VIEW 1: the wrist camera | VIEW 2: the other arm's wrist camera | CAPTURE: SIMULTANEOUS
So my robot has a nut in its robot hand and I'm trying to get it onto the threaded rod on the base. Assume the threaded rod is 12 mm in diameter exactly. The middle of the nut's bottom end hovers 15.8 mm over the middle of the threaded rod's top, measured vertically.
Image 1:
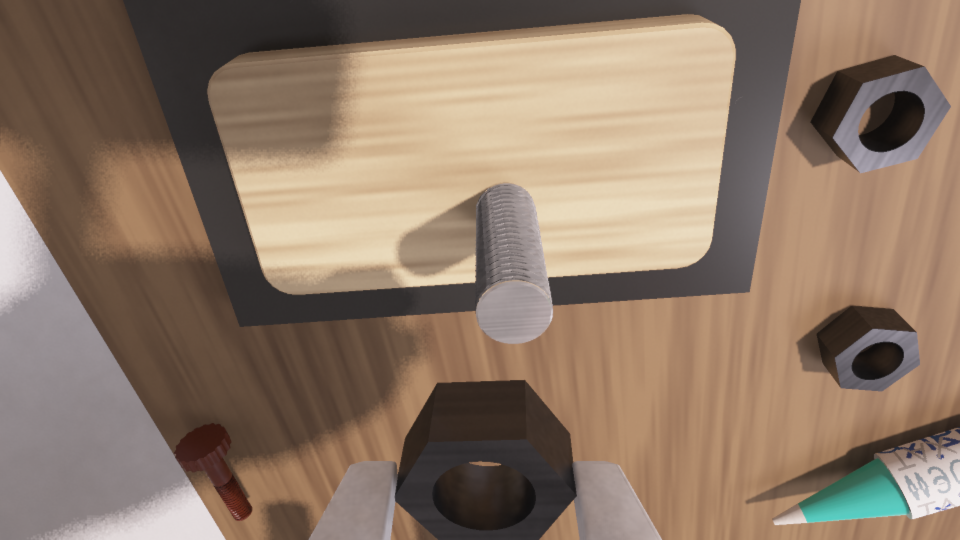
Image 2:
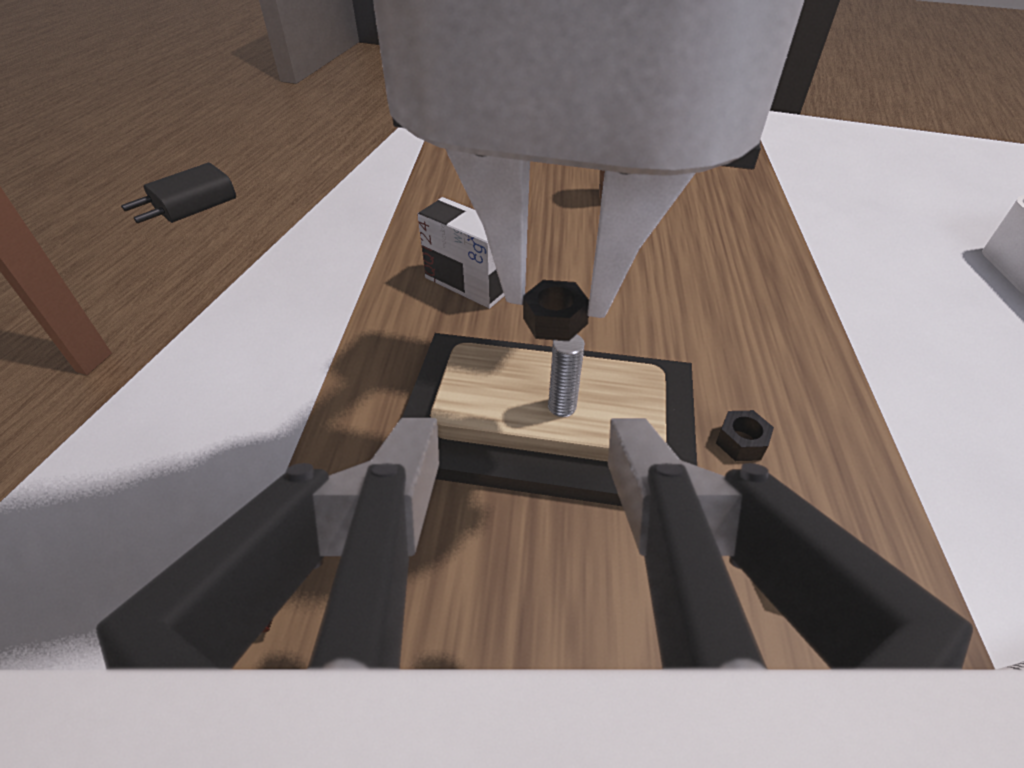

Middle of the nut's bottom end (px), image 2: (555, 322)
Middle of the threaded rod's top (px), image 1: (514, 314)
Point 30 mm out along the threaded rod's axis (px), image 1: (527, 478)
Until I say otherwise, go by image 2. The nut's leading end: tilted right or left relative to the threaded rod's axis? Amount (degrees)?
2° right
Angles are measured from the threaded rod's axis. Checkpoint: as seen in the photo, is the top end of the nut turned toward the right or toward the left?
left
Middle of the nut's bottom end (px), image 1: (486, 434)
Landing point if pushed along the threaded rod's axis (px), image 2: (552, 355)
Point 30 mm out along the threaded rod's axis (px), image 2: (575, 275)
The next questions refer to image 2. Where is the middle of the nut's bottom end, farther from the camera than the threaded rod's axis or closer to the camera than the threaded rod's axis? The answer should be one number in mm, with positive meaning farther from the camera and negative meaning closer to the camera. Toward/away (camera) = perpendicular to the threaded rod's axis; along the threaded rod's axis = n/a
-7.7
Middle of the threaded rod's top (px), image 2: (568, 342)
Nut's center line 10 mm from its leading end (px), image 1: (483, 496)
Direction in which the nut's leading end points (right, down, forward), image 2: [0.04, 0.69, 0.72]
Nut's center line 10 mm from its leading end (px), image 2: (555, 298)
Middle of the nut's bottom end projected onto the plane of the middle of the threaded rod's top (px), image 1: (485, 358)
